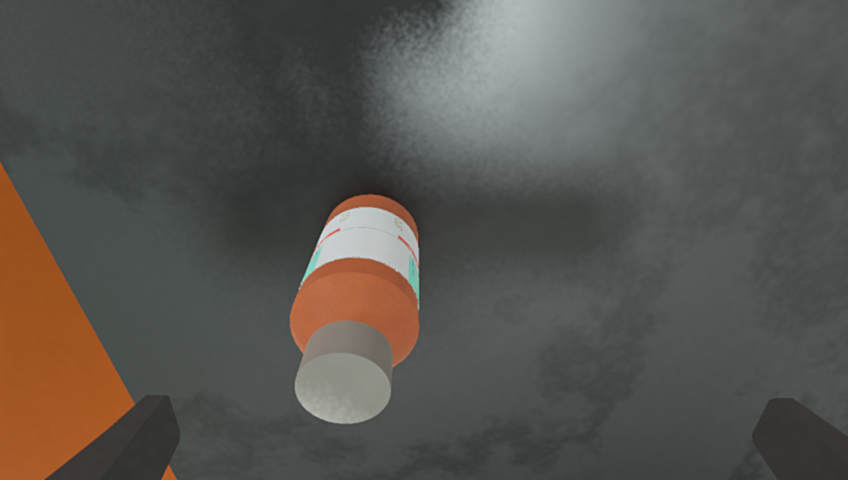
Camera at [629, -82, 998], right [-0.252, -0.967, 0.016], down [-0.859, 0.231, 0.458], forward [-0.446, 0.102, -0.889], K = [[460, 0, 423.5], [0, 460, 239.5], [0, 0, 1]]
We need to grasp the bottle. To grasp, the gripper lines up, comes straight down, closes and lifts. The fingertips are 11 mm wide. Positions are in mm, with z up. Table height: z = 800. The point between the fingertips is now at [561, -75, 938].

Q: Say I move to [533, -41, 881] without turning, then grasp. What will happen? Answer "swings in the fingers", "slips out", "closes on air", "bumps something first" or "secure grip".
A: secure grip

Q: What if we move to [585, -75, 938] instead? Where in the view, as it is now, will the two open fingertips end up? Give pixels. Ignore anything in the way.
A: [99, 309] and [771, 316]

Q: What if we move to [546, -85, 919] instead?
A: [285, 388] and [746, 390]

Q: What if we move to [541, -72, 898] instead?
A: [267, 353] and [651, 356]
